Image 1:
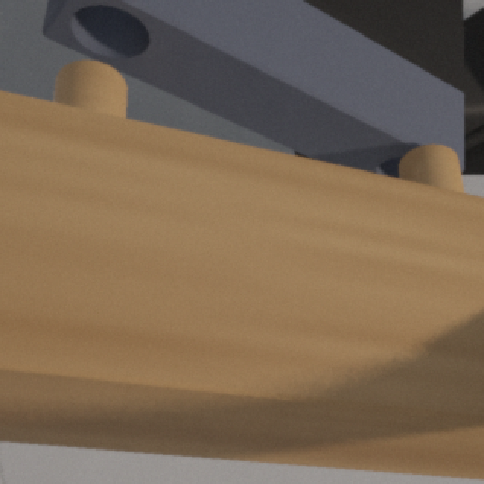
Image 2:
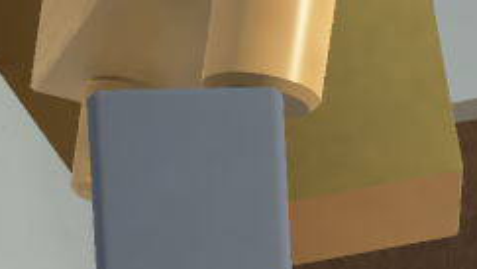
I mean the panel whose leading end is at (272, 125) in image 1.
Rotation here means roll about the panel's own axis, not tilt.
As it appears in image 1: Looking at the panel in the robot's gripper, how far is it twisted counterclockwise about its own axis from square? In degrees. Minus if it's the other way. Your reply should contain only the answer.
-22.9
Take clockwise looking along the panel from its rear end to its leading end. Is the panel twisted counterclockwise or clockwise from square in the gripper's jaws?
Clockwise
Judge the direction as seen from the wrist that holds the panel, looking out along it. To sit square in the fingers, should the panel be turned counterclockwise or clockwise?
Counterclockwise
